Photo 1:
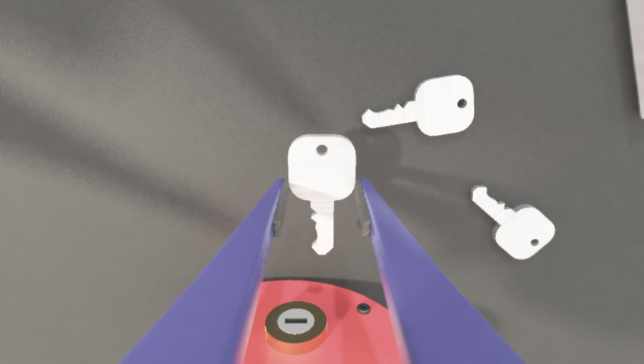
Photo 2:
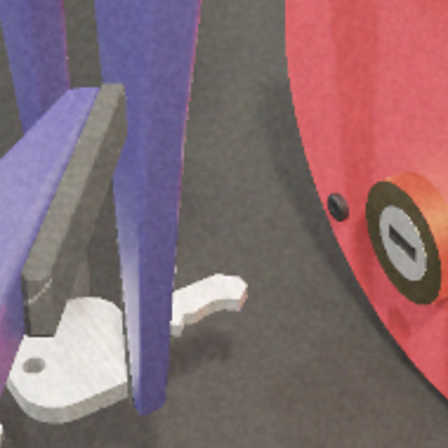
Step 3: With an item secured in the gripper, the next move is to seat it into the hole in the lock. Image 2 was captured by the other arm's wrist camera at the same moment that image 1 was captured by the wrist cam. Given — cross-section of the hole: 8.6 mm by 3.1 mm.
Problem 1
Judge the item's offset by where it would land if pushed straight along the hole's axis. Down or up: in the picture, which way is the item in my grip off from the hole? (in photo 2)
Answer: up
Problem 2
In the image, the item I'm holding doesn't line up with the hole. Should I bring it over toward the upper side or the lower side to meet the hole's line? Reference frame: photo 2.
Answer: lower
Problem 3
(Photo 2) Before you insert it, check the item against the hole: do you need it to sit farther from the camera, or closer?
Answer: Closer
